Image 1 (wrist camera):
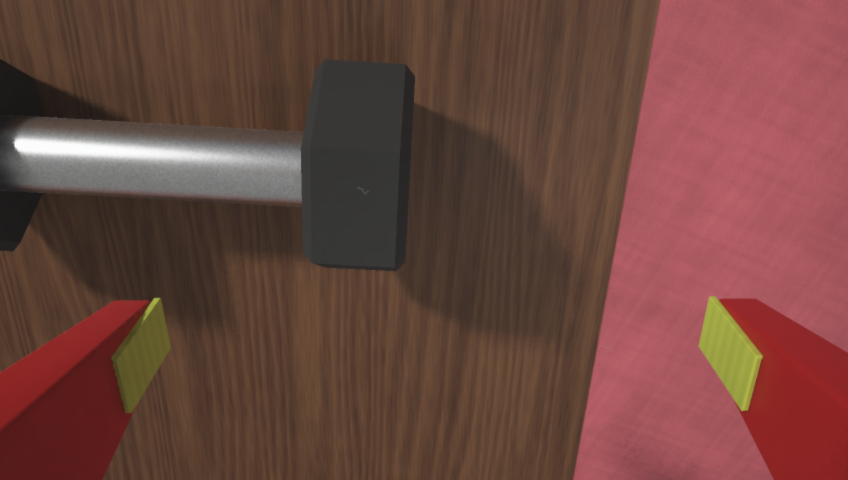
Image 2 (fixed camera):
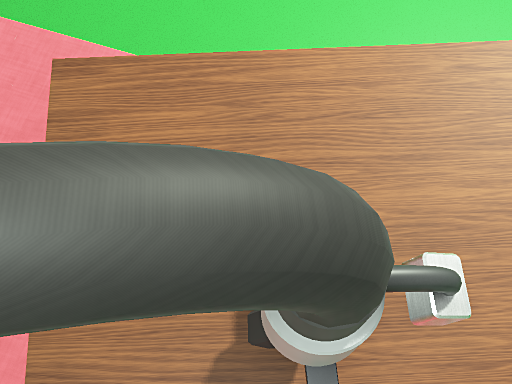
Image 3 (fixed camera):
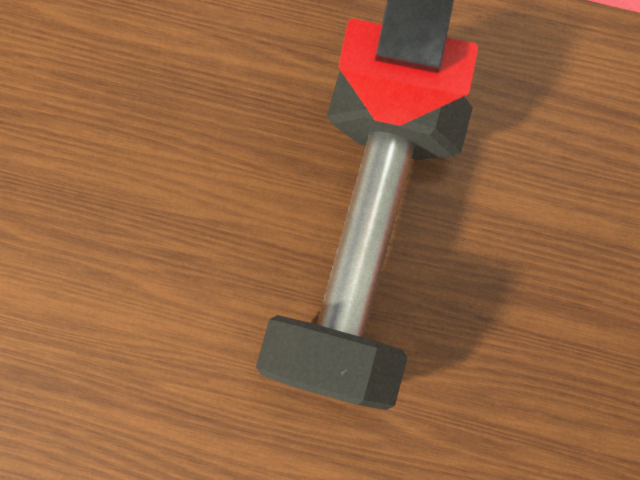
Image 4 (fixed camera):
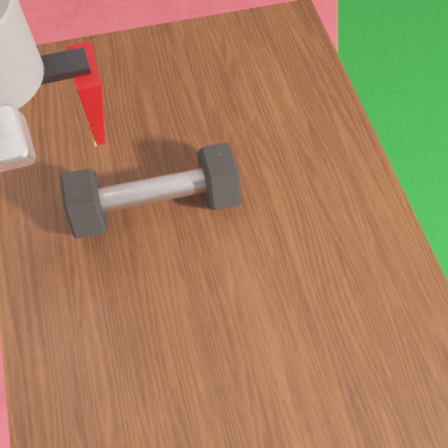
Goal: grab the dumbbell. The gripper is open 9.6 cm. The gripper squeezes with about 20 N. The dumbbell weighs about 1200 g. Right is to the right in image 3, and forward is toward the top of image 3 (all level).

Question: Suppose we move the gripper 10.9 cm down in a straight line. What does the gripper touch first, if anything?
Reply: The dumbbell
